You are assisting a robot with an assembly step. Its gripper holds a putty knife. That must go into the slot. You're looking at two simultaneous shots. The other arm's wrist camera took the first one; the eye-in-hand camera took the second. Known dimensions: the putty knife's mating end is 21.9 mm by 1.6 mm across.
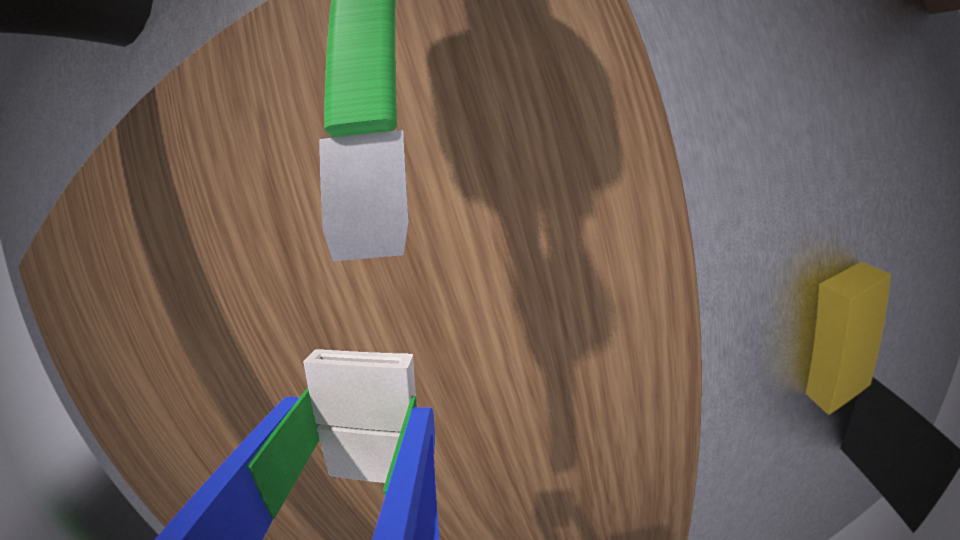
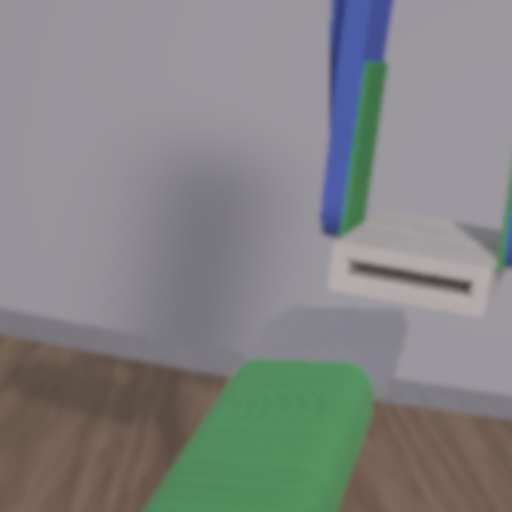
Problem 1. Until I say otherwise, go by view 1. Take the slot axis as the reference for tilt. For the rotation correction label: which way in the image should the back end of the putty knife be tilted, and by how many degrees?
Right, 2°

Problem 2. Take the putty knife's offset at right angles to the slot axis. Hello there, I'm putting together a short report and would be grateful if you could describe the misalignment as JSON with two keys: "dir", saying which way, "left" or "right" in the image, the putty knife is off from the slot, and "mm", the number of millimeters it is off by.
{"dir": "right", "mm": 5}

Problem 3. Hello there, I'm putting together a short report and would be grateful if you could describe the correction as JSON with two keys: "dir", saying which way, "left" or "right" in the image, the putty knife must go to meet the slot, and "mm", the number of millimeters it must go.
{"dir": "left", "mm": 5}

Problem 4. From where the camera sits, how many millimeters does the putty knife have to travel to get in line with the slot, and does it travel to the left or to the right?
5 mm, to the left

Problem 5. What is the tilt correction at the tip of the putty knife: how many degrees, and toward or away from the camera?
7° away from the camera

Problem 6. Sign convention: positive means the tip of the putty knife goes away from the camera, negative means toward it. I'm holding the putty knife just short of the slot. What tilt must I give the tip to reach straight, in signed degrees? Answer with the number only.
7

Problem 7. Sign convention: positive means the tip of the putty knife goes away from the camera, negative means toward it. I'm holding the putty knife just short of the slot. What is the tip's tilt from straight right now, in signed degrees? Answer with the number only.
-7
